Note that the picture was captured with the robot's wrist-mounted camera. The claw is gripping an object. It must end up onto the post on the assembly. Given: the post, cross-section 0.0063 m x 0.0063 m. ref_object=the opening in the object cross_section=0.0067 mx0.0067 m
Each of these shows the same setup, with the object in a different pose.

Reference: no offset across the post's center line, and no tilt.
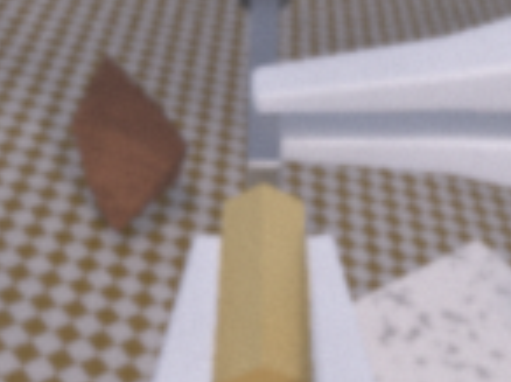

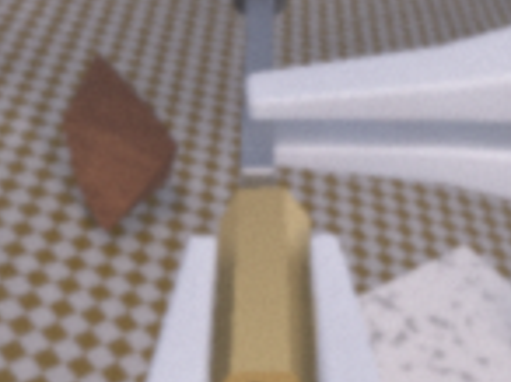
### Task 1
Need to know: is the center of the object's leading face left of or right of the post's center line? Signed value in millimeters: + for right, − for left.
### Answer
1.2

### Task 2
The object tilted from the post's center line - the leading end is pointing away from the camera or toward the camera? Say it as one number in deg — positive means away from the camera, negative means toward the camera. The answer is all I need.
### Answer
0

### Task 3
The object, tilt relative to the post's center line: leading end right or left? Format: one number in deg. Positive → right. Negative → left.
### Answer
0

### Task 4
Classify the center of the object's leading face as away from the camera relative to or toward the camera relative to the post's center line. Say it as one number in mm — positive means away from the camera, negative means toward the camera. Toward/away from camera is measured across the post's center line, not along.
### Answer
-1.1

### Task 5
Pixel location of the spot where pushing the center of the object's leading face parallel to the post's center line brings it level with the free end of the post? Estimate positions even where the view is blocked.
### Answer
(264, 179)

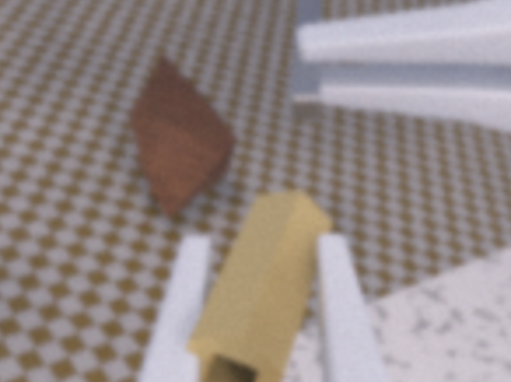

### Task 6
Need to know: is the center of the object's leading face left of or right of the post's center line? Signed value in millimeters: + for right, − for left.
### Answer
-1.9

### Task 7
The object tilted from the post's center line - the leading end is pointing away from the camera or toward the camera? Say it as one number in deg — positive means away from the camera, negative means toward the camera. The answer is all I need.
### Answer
6

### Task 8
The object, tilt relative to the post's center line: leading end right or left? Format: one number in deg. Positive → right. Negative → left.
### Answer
10

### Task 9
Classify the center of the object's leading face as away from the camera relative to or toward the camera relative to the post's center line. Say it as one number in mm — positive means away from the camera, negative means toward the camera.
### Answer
-3.5

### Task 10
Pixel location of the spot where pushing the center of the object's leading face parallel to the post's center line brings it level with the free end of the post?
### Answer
(297, 95)

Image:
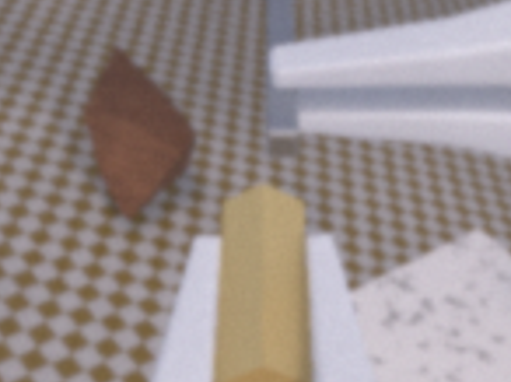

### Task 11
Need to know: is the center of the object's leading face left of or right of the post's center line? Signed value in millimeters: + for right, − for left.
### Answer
-3.6

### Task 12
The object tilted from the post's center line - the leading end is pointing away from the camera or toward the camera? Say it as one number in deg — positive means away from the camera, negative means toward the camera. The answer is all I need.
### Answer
0

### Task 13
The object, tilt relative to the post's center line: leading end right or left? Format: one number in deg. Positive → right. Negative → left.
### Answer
0

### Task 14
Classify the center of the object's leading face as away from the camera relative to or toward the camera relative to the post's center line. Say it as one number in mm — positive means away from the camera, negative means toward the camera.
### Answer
-2.5

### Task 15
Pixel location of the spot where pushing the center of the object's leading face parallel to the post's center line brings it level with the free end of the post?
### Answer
(263, 135)

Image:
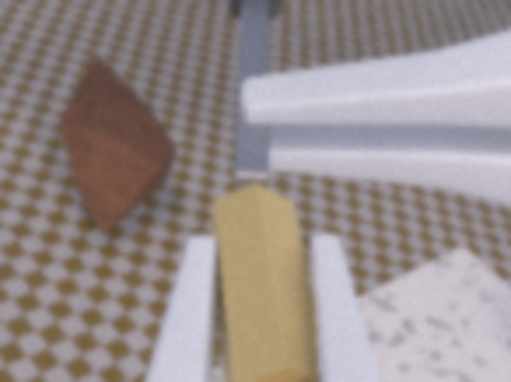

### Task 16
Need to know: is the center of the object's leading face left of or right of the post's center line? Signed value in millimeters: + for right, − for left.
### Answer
0.0

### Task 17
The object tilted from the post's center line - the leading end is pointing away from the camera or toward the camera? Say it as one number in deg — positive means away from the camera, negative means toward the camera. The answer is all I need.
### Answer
-1

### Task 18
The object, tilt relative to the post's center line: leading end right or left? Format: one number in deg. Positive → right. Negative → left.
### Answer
-7

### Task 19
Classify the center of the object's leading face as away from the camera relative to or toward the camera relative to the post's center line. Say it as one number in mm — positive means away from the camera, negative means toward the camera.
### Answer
-2.5

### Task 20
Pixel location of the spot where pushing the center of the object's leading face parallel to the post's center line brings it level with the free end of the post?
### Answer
(252, 177)

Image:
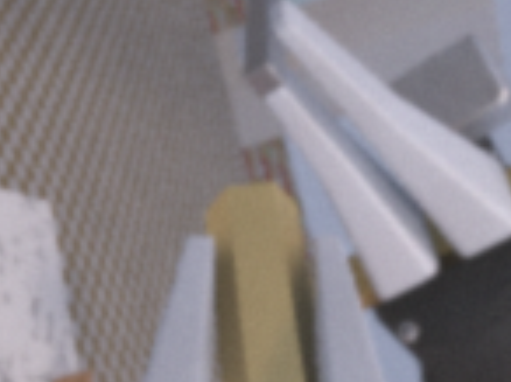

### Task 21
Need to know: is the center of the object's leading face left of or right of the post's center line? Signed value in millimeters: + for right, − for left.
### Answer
-2.3

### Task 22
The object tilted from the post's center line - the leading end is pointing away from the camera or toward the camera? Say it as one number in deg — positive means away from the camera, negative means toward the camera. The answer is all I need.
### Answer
-17

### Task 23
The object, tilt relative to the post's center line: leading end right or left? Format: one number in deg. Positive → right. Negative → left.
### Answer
-7

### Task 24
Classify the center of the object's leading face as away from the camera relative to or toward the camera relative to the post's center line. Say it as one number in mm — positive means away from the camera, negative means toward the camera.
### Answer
1.8

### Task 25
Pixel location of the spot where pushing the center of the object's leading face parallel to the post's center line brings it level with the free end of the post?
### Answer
(252, 90)

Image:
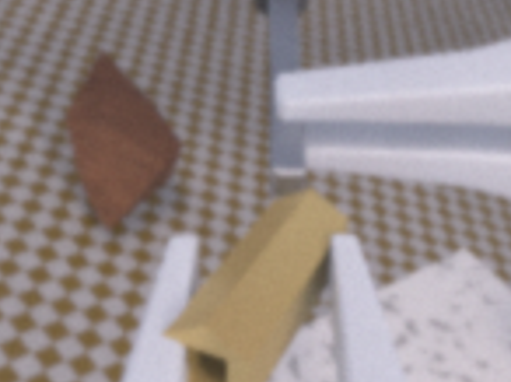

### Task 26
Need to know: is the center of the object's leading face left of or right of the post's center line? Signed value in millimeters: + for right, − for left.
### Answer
3.4

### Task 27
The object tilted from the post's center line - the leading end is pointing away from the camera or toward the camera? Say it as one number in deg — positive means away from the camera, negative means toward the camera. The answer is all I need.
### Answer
9

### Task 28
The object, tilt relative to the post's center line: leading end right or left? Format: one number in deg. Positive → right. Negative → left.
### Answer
23

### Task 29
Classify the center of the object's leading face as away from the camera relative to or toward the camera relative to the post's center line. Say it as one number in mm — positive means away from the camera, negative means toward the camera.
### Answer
0.6

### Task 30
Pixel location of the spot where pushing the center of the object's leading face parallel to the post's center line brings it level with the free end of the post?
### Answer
(307, 187)

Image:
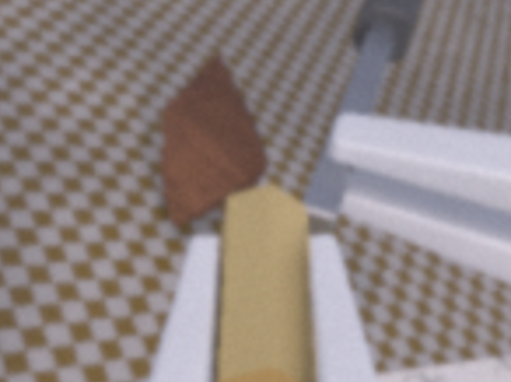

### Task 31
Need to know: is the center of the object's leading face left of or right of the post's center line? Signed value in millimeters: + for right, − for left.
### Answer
-8.4

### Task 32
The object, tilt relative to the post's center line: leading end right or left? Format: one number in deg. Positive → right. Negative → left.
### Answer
-15

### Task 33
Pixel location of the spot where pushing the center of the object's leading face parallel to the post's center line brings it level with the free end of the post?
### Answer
(266, 212)
